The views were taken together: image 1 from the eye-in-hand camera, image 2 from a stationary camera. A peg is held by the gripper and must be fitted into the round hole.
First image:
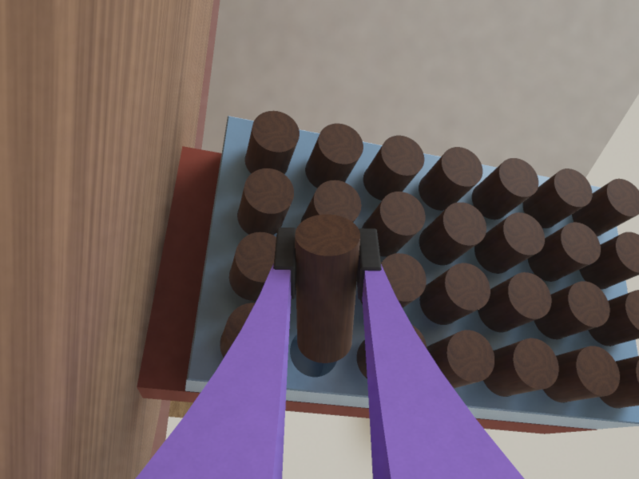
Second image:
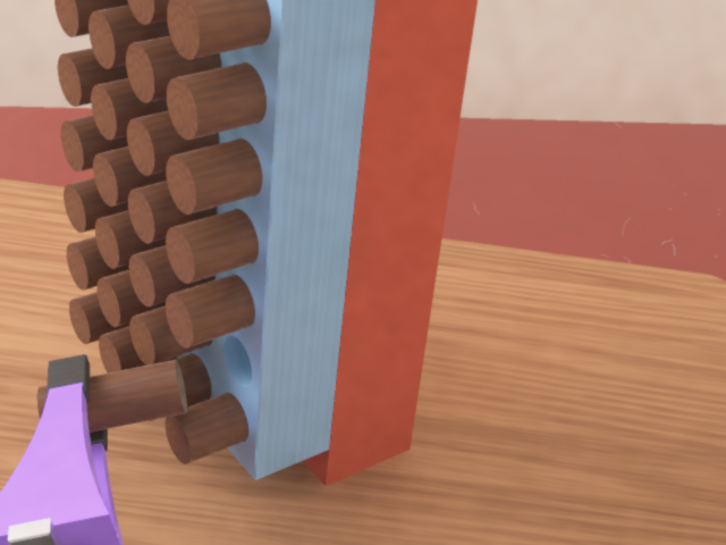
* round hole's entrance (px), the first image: (314, 351)
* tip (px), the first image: (324, 340)
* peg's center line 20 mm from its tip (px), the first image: (325, 301)
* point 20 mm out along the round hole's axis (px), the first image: (327, 341)
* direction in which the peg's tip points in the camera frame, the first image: [-0.01, 0.76, 0.64]
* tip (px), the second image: (181, 386)
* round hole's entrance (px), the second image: (237, 360)
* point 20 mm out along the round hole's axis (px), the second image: (189, 378)
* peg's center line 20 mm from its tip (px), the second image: (125, 397)
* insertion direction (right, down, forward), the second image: [0.81, -0.27, 0.52]
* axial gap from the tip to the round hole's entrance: 23.5 mm
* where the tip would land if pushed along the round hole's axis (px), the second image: (238, 365)
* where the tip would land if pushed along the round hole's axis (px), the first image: (309, 352)
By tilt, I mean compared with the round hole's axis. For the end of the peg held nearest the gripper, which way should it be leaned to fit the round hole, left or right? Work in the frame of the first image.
right
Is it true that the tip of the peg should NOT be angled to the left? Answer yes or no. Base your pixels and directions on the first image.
no
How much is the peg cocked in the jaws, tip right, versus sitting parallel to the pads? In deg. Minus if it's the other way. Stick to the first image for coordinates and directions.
0
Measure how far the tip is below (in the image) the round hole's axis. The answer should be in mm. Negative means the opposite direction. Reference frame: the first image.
0.5
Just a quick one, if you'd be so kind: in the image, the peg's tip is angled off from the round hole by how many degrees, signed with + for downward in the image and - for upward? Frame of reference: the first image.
+28°
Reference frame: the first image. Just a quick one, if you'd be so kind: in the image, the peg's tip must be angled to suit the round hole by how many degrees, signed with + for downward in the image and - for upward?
-28°
